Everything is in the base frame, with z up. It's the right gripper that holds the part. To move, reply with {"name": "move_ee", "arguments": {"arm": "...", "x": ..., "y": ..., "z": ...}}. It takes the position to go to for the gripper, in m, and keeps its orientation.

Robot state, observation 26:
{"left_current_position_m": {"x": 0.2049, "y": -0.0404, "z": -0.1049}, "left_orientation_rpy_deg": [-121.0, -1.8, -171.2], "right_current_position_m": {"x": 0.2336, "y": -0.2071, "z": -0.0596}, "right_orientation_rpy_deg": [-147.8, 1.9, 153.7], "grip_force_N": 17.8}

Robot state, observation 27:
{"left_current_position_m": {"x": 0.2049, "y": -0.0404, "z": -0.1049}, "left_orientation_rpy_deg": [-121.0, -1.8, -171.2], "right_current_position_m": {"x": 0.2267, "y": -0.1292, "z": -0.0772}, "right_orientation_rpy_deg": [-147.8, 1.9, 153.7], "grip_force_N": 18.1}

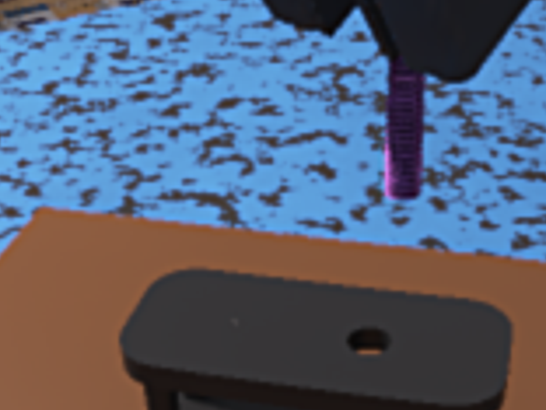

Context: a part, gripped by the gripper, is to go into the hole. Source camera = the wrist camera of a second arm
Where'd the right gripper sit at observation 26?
{"x": 0.2336, "y": -0.2071, "z": -0.0596}
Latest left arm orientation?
[-121.0, -1.8, -171.2]
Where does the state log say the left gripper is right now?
{"x": 0.2049, "y": -0.0404, "z": -0.1049}
